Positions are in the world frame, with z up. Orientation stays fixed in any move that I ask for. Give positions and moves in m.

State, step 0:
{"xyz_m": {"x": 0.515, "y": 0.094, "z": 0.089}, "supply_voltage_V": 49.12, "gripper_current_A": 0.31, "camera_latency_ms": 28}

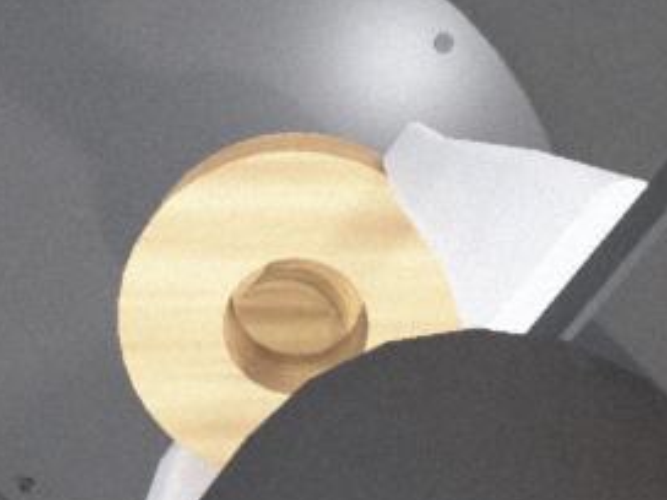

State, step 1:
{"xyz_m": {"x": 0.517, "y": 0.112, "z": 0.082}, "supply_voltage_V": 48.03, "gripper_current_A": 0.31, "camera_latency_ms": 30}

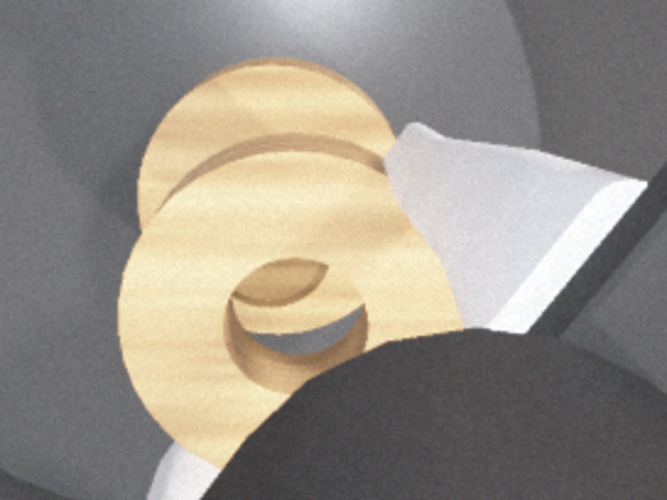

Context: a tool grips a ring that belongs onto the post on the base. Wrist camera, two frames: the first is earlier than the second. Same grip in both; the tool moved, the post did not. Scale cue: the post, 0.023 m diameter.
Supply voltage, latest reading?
48.03 V
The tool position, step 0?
{"x": 0.515, "y": 0.094, "z": 0.089}
